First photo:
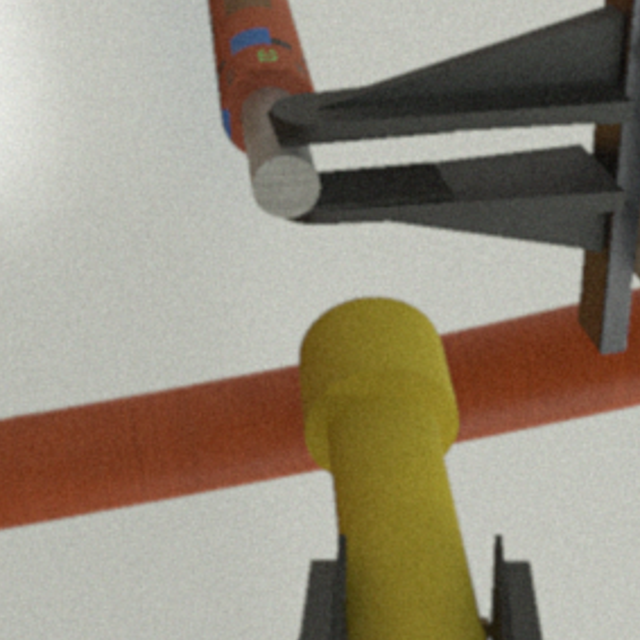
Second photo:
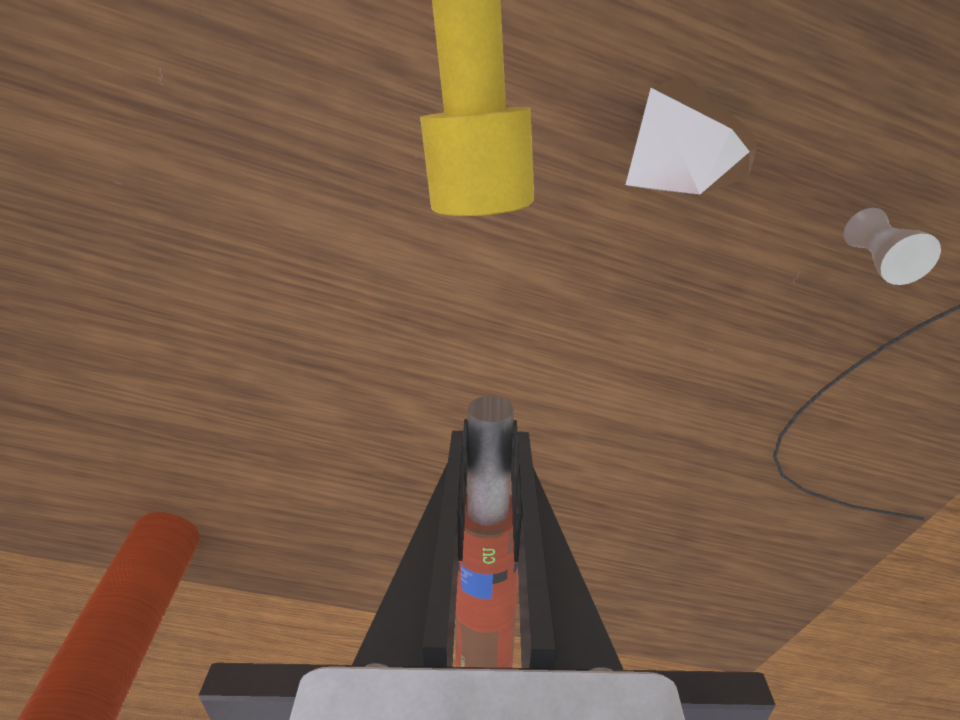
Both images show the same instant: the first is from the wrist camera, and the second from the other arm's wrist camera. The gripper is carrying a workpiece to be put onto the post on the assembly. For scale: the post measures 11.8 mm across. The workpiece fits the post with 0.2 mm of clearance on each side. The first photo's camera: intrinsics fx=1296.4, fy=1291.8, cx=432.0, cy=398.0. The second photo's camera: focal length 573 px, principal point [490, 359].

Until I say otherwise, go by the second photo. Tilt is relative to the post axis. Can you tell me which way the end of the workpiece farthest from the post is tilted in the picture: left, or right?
Left
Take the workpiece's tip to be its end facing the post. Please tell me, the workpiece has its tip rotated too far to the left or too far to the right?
Too far to the right.
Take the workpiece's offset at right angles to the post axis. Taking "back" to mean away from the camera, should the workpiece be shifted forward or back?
back
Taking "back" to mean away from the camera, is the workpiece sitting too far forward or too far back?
too far forward
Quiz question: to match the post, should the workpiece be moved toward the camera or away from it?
Away from it
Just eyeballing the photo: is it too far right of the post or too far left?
It's too far left.
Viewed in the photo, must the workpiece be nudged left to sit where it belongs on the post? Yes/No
No
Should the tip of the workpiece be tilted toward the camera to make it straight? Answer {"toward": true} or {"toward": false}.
{"toward": false}
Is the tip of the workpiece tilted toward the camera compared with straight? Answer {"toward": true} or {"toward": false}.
{"toward": true}
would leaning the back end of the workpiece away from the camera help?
no
